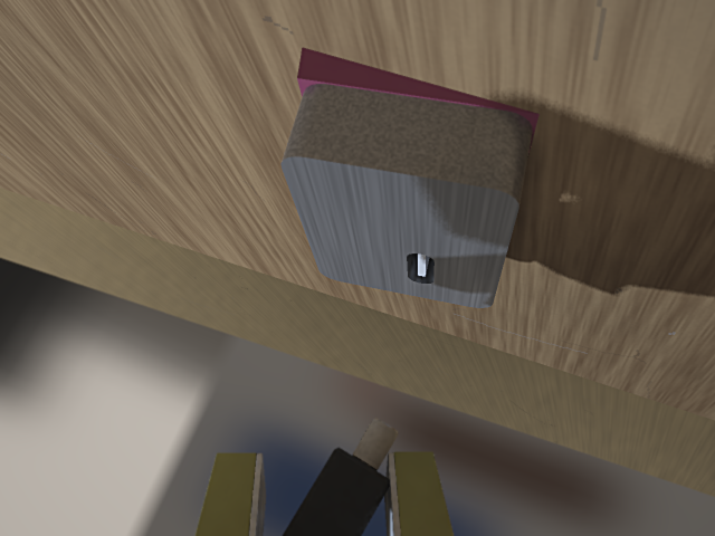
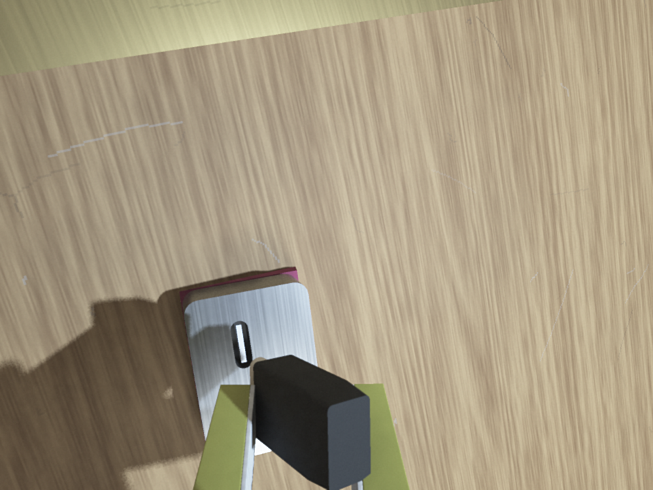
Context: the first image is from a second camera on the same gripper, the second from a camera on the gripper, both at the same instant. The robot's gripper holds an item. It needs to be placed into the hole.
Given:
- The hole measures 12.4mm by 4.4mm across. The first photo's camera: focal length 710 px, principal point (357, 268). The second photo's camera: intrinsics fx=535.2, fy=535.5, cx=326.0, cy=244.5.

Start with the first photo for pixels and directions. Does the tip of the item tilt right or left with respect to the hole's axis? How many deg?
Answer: right, 18 deg
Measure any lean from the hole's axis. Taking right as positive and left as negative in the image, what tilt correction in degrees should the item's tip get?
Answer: -18°
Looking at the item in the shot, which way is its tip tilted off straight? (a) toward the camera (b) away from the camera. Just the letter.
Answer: a
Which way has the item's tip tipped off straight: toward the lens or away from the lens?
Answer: Toward the lens, by 3°.
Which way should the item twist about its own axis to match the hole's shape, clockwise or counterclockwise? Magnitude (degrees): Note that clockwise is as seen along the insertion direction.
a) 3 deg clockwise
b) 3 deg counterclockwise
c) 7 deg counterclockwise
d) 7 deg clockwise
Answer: c
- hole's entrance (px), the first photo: (420, 269)
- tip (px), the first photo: (385, 427)
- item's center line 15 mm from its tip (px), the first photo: (331, 519)
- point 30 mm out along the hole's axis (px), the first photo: (378, 457)
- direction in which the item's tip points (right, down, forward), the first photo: [0.52, -0.81, 0.26]
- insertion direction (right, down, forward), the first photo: [0.23, -0.91, 0.35]
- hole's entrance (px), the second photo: (241, 344)
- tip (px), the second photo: (258, 386)
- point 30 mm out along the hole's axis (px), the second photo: (262, 395)
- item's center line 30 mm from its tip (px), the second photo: (347, 441)
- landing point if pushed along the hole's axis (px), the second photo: (241, 344)
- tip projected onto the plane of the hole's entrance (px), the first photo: (420, 269)
